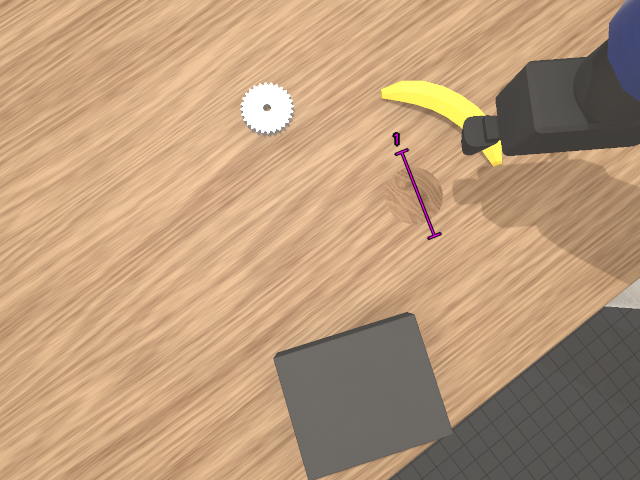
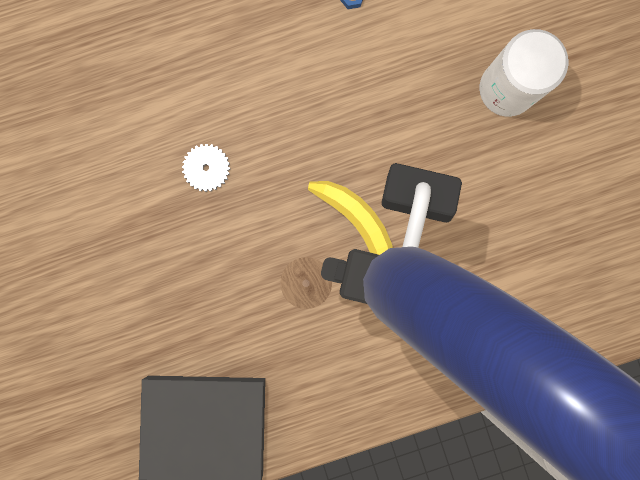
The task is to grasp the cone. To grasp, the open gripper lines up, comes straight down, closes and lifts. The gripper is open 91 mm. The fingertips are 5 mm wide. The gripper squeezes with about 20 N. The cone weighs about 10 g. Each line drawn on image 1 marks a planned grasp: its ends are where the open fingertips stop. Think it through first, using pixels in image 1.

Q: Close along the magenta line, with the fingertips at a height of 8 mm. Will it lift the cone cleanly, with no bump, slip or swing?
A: Open fingertips: (401, 152) and (434, 235)
Way in: clear.
The fingers overlap it by 8 mm from their tips.
They meet a corner or a slope.
That's too steep for friction to hold.
Answer: No.
